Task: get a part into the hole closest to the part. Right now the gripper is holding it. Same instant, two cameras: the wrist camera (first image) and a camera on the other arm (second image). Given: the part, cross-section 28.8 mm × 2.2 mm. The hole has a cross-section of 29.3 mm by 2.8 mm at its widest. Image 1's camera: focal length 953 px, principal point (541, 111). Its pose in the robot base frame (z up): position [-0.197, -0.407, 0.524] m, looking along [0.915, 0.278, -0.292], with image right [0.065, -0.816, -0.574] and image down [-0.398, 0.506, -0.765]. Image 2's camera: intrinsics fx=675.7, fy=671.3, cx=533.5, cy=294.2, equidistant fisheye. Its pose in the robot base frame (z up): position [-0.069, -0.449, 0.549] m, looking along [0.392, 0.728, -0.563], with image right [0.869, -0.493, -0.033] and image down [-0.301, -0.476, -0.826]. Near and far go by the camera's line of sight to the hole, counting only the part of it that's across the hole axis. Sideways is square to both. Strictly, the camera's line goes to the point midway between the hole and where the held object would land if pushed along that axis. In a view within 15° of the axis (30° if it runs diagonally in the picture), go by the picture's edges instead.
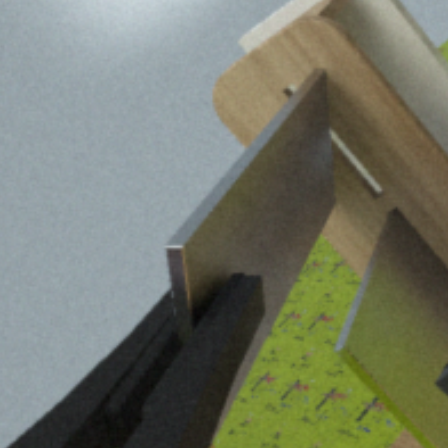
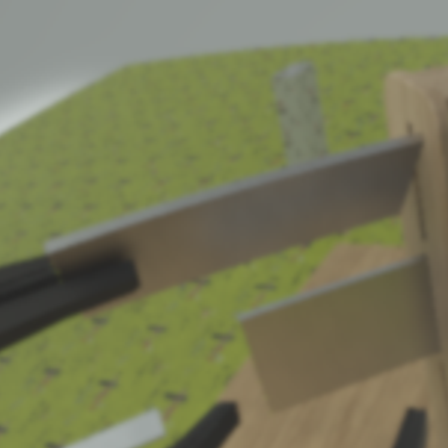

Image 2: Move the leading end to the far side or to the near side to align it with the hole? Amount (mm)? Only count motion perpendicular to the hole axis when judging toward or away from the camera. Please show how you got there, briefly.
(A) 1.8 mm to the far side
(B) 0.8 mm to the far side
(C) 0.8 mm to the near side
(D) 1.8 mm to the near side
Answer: Image 2: leading end at (410, 176), hole at (416, 184)
Image 1: leading end at (325, 137), hole at (334, 143)
Let g be the gap along the axis, d the offset away from image 2's camera, and s the offset downward in image 2
s ≈ -2.1 mm
In image 2 it looks 0.9 mm out along the axis: 0.95 g + 0.3 d = 0.9
In image 1 it looks -0.1 mm out along the axis: 0.48 g + 0.88 d - 0.02 s = -0.1
Solving: g = 1.2 mm, d = -0.8 mm
Answer: B
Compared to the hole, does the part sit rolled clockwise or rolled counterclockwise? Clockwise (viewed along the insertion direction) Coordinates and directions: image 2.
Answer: Clockwise
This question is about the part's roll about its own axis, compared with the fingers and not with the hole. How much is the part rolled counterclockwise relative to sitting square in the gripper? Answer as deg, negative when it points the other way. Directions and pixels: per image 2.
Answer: 0
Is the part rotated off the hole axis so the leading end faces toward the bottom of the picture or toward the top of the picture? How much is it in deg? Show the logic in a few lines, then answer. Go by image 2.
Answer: Leading end at (410, 176)
50 mm back along its center line: (190, 241)
If it were straight, that would be at (190, 242)
The difference has a component of 0.8 px toward the top of the picture
At about 4.9 px/mm, that's 0.8 / 4.9 = 0.2 mm
Its back end leans asin(0.2 / 50) = 0° that way
Answer: 0°
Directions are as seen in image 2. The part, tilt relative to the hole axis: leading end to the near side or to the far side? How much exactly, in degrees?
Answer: 5° to the far side
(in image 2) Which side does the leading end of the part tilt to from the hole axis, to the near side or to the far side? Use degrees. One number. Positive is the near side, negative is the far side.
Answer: -5
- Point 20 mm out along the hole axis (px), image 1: (308, 188)
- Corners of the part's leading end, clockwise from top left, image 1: (314, 68), (326, 68), (336, 203), (325, 203)
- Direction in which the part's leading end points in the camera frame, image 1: [0.00, -0.31, 0.95]
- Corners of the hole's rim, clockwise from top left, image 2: (407, 121), (411, 124), (426, 242), (421, 238)
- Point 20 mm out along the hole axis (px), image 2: (332, 208)
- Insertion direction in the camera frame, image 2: [0.86, -0.31, 0.41]
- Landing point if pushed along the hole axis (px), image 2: (415, 174)
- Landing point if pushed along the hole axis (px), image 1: (327, 135)
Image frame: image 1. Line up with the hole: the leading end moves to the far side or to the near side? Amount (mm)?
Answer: 0.8 mm to the far side
